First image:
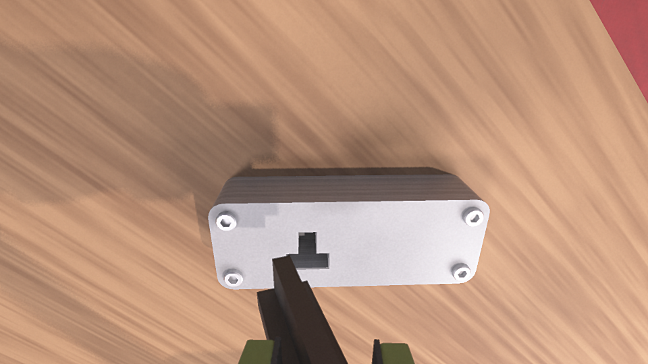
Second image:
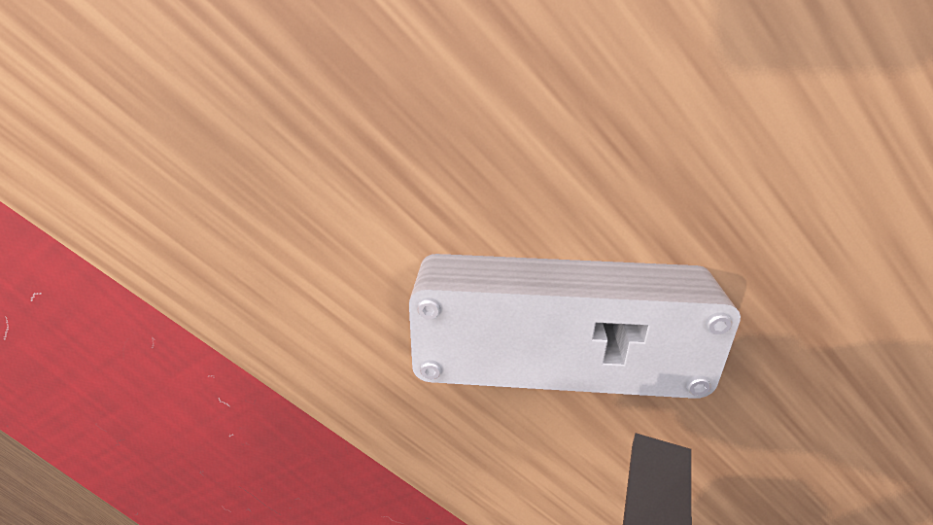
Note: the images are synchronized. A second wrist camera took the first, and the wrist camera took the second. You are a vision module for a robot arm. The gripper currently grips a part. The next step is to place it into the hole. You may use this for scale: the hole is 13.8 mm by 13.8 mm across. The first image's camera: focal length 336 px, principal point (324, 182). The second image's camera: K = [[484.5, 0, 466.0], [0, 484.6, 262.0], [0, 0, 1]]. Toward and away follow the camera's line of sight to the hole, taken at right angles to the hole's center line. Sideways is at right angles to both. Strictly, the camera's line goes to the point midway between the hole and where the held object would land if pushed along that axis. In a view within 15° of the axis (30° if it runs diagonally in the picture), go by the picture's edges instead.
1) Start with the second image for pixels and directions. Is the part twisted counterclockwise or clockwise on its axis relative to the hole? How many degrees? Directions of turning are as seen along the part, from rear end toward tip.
0°

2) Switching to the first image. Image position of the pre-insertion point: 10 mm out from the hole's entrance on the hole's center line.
(307, 271)

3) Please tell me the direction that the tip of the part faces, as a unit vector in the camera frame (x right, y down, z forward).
[-0.34, -0.35, 0.87]

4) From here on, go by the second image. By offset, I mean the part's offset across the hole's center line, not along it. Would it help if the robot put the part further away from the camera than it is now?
No

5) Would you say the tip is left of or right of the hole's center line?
Right

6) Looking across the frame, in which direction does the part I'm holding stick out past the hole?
To the right.

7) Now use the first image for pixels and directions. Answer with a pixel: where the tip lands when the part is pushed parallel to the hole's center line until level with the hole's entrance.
(287, 219)

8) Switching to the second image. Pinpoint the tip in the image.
(657, 457)

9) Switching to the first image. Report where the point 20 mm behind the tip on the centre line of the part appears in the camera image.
(307, 345)

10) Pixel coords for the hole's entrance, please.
(307, 251)

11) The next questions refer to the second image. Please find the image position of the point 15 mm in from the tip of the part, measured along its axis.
(653, 514)

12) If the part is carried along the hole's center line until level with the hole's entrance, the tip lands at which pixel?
(631, 378)

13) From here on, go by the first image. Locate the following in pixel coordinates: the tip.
(282, 278)

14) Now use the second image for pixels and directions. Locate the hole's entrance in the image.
(617, 345)

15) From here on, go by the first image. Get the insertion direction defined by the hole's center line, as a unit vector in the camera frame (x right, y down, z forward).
[-0.05, -0.41, 0.91]

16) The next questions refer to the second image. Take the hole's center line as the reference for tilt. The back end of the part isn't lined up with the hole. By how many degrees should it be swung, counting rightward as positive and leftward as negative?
+17°

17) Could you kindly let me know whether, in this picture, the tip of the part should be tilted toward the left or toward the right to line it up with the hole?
The tip should be tilted toward the left.

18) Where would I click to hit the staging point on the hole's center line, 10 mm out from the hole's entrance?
(625, 370)
